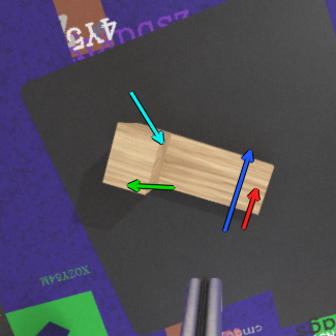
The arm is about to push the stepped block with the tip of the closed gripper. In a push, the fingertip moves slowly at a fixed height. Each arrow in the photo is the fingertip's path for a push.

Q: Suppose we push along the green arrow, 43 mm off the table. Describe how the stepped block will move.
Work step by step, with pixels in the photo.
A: The push goes from [172, 187] to [129, 185].
In the photo, it goes mostly left.
The center of mass is at [175, 164]. Projected to the push's height, it's at [171, 167].
The push's line passes below the center of mass.
Pushing left, below the center of mass, turns it clockwise.
Answer: It slides, and turns clockwise by about 15° (seen from above).
